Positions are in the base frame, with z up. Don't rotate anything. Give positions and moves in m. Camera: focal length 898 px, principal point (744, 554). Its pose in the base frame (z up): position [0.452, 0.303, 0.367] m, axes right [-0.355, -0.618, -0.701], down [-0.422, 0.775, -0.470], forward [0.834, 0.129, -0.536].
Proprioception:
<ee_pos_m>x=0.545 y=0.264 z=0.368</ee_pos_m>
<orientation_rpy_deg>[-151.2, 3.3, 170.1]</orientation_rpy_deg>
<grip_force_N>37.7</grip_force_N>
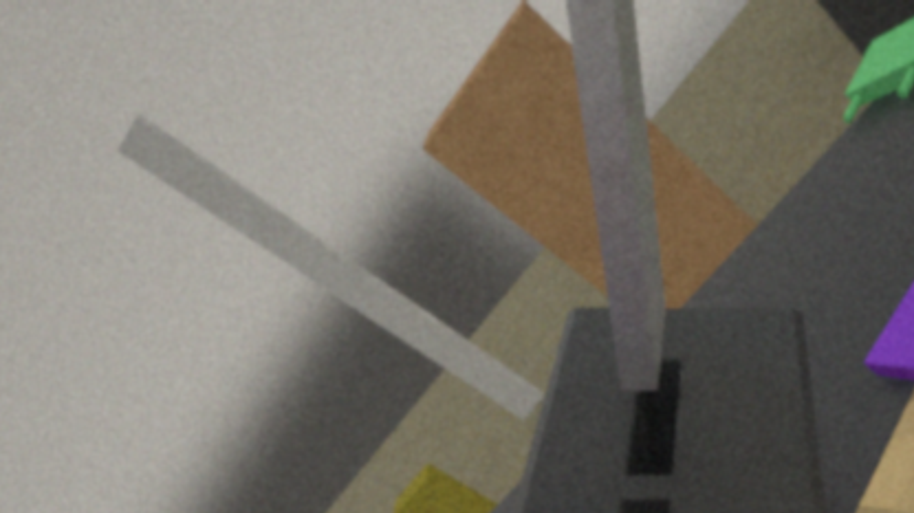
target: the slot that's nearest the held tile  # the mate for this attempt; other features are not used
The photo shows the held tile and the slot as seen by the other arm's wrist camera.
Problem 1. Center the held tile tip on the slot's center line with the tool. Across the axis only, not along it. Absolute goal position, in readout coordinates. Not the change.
x=0.540 y=0.265 z=0.367
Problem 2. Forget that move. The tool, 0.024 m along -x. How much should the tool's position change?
x=-0.024 y=0.000 z=0.000
